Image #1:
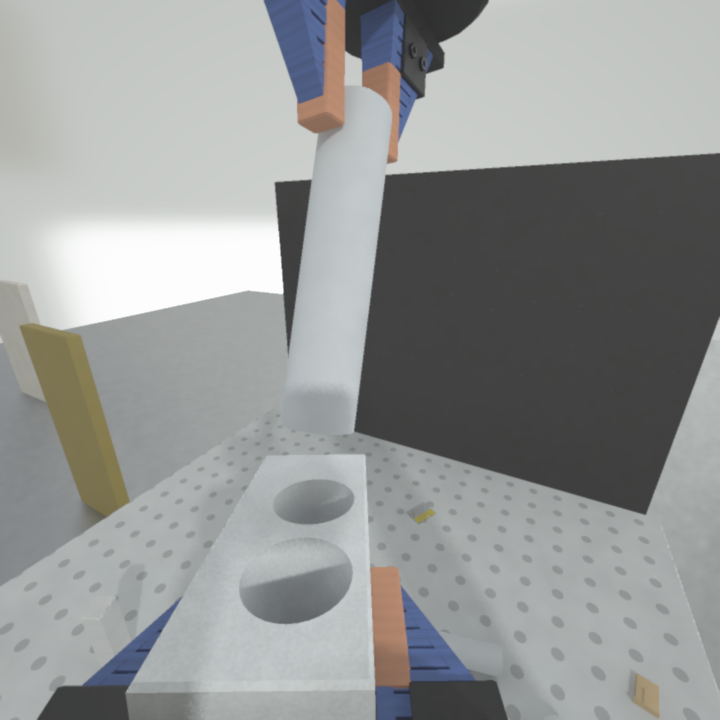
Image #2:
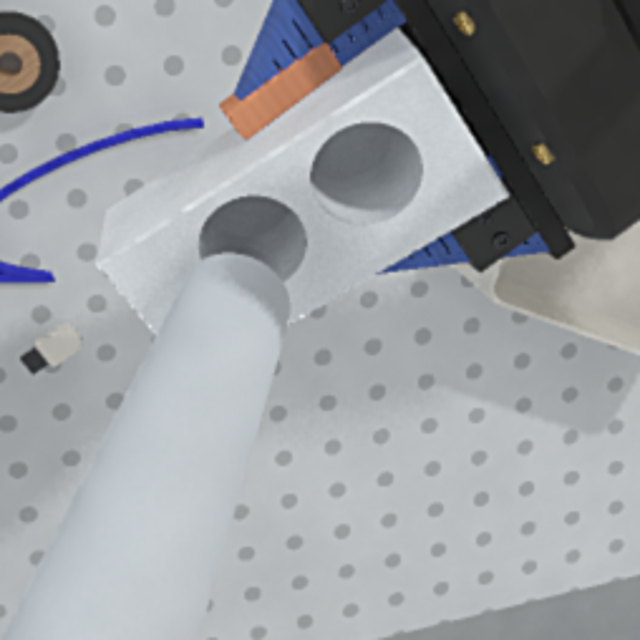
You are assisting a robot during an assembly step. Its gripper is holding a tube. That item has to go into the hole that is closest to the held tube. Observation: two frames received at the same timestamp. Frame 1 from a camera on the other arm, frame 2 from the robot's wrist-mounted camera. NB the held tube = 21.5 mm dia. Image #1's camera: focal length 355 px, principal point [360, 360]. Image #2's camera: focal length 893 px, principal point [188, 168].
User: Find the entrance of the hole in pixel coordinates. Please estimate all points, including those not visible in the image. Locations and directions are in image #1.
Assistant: [314, 499]
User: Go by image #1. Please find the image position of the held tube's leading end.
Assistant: [317, 427]
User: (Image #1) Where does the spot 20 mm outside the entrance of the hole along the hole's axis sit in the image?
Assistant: [311, 432]
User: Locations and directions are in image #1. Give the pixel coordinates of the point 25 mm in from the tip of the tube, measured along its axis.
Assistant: [327, 342]
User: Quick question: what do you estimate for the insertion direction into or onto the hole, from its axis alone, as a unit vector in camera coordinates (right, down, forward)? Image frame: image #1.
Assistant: [0.01, 0.99, 0.17]
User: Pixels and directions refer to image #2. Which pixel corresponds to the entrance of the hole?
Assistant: [252, 244]
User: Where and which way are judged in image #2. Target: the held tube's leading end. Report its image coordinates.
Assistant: [235, 302]
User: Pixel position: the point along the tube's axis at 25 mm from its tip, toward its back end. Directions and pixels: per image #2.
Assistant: [204, 380]
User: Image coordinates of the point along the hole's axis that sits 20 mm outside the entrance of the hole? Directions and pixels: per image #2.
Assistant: [259, 293]
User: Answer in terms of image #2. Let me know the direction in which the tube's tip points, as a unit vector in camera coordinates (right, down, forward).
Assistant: [0.25, -0.39, 0.89]
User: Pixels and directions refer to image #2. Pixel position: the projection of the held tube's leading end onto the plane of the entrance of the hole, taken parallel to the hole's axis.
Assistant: [231, 253]
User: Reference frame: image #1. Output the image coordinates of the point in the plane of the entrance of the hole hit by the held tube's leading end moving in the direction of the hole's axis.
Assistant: [319, 490]
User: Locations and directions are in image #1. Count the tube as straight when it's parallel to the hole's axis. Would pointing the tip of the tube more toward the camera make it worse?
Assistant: Yes
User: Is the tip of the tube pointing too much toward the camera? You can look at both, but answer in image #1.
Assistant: Yes
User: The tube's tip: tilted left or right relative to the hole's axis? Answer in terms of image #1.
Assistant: Left
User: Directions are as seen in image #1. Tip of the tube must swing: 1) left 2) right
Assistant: 2
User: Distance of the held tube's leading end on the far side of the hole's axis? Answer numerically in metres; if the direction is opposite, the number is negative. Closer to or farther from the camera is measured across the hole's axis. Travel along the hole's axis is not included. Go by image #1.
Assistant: +0.0047
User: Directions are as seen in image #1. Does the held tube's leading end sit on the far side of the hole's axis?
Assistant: Yes
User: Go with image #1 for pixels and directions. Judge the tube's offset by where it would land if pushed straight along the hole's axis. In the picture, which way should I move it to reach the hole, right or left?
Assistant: left
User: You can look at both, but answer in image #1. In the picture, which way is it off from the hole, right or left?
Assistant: right
